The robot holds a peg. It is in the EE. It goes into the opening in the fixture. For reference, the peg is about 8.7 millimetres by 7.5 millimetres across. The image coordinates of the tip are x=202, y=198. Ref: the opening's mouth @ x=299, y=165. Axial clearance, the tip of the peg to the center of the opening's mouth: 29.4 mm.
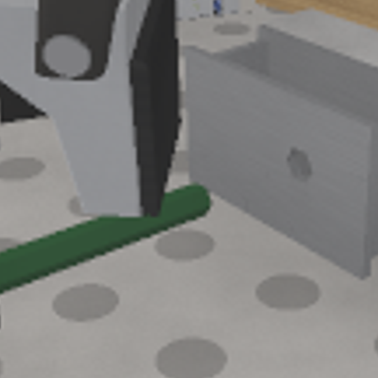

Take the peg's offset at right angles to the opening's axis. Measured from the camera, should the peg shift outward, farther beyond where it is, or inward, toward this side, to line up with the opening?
Inward
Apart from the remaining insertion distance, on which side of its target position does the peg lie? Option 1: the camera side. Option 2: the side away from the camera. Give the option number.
2
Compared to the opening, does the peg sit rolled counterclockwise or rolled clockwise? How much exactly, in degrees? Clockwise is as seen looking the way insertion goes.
Can't tell exactly from this view: somewhere between 21° clockwise and 20° counterclockwise. A closer look or another angle would help.
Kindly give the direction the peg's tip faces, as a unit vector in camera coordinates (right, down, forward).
[0.76, -0.27, 0.59]
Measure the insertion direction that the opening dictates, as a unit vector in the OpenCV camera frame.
[0.76, -0.29, 0.58]
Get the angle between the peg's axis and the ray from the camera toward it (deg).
57°
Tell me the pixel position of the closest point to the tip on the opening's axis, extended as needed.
x=211, y=200
